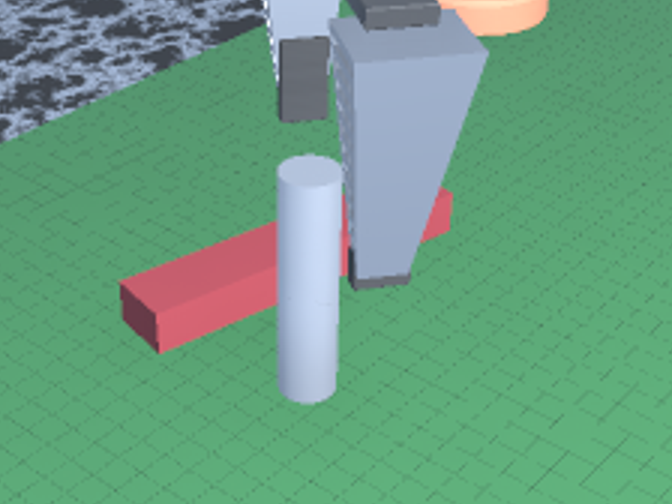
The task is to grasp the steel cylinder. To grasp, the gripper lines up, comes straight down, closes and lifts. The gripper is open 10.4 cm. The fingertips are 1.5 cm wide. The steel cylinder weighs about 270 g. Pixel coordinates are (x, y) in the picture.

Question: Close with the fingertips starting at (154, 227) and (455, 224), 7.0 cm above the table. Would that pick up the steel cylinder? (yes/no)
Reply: yes
